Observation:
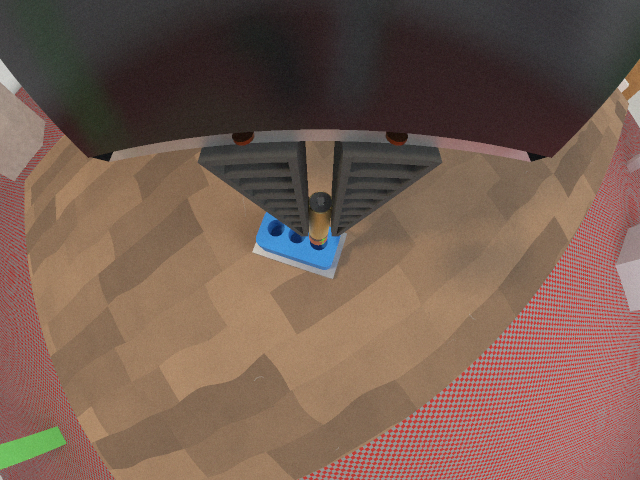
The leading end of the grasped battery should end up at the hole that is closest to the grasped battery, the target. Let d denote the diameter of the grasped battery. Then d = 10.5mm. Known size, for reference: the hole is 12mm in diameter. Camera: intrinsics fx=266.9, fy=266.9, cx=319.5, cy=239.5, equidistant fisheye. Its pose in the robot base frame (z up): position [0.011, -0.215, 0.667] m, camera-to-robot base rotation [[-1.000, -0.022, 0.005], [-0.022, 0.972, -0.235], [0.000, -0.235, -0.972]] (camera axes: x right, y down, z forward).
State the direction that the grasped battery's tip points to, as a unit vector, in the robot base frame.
[0.03, 0.08, -1.00]
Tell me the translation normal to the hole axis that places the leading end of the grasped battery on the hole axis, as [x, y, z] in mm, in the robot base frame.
[-0.1, -3.6, 0.0]
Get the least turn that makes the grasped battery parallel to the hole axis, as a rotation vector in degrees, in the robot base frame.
[-5, 2, 0]
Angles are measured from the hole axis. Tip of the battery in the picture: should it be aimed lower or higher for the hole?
higher
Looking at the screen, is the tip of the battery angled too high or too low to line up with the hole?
Too low
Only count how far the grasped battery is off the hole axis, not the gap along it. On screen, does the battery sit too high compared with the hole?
No
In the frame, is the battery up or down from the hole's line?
It's down from the line in the frame.
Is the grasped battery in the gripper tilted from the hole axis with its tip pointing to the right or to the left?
left
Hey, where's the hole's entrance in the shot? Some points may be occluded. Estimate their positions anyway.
(318, 241)
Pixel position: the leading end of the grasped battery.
(318, 236)
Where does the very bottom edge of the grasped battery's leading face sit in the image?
(318, 245)
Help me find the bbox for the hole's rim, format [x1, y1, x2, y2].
[309, 233, 327, 250]
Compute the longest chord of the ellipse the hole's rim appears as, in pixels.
18
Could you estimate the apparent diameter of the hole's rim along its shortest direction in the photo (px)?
17
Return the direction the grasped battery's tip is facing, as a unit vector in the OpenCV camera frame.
[-0.03, 0.31, 0.95]
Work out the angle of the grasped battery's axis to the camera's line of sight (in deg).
19
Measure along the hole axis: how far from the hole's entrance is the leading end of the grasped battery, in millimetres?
Hard to tell from nearly end-on: about 16 to 35 mm. A side view would help.
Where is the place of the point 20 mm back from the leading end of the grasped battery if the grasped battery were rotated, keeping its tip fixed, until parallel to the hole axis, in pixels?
(317, 226)
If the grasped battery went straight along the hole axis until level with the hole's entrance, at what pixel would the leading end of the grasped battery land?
(318, 246)
